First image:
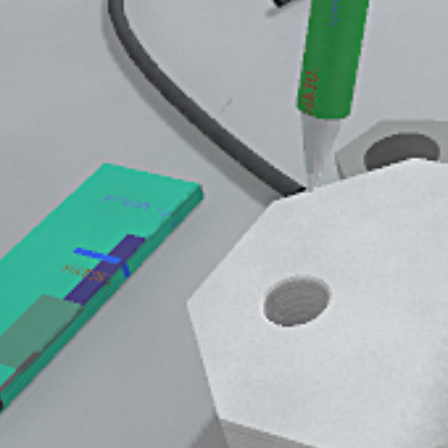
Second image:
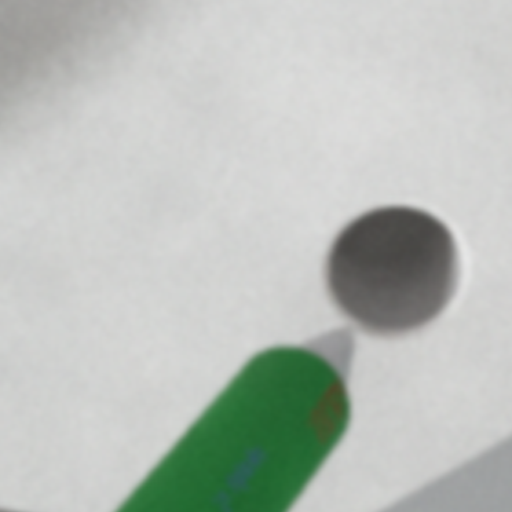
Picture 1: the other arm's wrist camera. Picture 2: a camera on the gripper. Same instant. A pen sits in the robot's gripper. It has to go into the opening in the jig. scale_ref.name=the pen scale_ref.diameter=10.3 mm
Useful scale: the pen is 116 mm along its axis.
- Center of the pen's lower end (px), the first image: (310, 191)
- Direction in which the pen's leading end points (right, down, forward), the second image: [0.36, -0.30, 0.88]
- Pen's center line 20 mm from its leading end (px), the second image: (283, 413)
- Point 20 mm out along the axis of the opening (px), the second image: (417, 341)
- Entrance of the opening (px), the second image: (396, 270)

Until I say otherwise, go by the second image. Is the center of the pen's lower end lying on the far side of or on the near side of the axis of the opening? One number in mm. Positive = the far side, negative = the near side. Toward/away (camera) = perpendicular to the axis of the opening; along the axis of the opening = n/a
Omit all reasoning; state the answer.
-6.2
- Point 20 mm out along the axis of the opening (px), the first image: (276, 227)
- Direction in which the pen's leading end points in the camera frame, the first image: [-0.20, 0.90, 0.39]
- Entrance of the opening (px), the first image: (295, 300)

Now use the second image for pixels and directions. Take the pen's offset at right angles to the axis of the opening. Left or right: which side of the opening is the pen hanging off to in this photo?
left
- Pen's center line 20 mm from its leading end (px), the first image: (325, 96)
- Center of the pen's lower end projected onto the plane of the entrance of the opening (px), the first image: (334, 297)
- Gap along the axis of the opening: 28.2 mm
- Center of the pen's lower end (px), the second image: (352, 327)
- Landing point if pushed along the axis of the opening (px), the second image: (329, 229)
